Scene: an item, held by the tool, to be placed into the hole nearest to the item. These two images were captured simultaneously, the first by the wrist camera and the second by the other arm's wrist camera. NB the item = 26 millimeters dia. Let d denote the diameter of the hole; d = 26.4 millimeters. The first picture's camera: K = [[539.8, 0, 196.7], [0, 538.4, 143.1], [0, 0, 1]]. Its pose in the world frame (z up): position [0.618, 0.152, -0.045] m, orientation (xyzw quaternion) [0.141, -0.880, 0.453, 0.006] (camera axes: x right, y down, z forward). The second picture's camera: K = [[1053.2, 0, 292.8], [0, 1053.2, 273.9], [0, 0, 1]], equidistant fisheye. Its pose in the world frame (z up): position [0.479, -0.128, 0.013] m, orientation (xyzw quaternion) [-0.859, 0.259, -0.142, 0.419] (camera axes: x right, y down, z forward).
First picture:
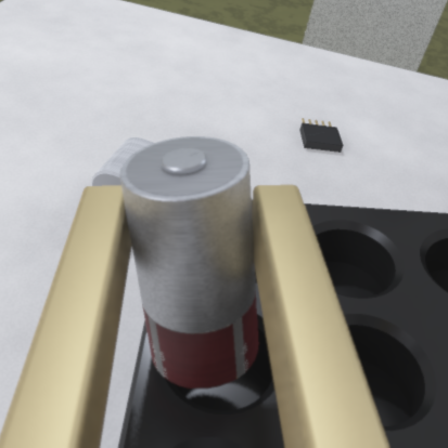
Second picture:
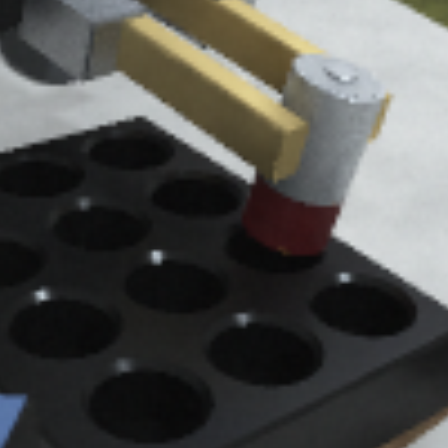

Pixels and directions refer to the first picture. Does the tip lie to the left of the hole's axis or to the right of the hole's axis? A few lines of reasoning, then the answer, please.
Tip at (204, 344), hole at (221, 353)
Gap along the axis ≈ 3.6 mm
Pushed straight in, it lands at (204, 352)
Its miss has a component of 17.6 px to the left
Scale that way ≈ 4.08 px/mm
Offset = 17.6 / 4.08 = 4.3 mm
Answer: left
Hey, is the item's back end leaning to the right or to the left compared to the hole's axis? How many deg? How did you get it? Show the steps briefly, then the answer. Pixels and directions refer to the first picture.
Tip at (204, 344)
50 mm back along its center line: (184, 163)
If it were straight, that would be at (207, 185)
The difference has a component of 25.0 px to the left
At about 5.16 px/mm, that's 25.0 / 5.16 = 4.8 mm
Its back end leans asin(4.8 / 50) = 6° that way, so its tip points to the right
Answer: left, 6°
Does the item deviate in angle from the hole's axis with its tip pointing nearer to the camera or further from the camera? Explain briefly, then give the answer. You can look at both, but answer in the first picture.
If it were straight, the item would be seen about 34° from end-on
It's seen about 43° from end-on
Its back end leans 43 - 34 = 9° further from the camera, so its tip points nearer to the camera
Answer: nearer
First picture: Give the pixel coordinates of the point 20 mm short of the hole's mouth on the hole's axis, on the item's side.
(224, 301)
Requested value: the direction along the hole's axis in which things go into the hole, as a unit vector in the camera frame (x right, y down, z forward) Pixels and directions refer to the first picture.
[0.00, 0.81, 0.58]
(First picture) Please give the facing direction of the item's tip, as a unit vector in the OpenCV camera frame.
[0.09, 0.89, 0.45]
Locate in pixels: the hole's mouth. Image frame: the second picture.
(272, 244)
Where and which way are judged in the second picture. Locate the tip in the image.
(284, 229)
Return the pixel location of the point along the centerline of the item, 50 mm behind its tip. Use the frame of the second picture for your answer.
(340, 75)
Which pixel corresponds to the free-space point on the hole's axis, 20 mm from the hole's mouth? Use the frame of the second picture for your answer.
(281, 182)
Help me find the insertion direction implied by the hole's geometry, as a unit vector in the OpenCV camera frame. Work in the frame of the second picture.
[-0.13, 0.84, 0.53]
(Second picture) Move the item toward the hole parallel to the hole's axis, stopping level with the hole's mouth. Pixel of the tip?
(283, 240)
